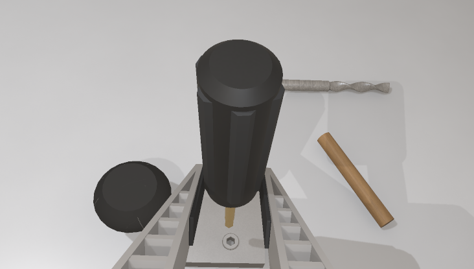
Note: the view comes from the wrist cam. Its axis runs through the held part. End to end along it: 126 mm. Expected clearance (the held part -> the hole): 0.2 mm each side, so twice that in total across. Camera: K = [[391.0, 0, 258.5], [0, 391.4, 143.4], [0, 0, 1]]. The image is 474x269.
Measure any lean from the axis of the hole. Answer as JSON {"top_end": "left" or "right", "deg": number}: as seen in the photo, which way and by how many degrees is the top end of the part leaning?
{"top_end": "left", "deg": 2}

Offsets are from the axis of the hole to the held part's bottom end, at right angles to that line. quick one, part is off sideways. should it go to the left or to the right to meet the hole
to the right

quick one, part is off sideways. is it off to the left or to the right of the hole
to the left

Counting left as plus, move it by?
-2.6 mm

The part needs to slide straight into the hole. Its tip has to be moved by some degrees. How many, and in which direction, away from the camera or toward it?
3 degrees, toward the camera.
